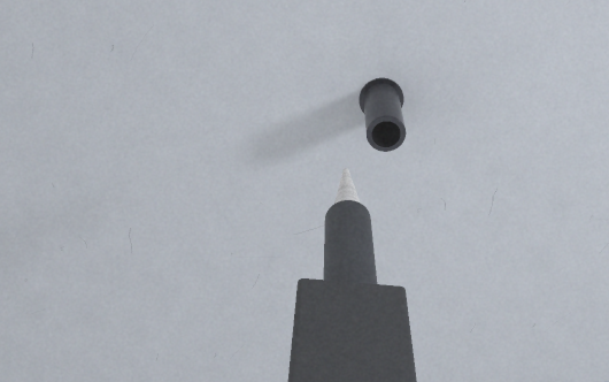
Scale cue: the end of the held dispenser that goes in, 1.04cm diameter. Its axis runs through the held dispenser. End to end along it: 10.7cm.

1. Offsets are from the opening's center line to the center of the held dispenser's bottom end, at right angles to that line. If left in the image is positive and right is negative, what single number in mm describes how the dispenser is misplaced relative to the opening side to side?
+16 mm
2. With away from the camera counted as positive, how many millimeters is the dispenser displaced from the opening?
1 mm
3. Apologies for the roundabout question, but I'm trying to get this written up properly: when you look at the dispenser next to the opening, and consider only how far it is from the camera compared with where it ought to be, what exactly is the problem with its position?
It's too far from the camera
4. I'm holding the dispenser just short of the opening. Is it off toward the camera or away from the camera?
It's off away from the camera.
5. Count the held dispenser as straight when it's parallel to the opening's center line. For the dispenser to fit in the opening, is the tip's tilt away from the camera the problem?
Yes
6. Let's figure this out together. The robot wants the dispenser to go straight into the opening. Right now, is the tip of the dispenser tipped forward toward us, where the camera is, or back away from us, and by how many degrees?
Back away from us, 2 degrees.
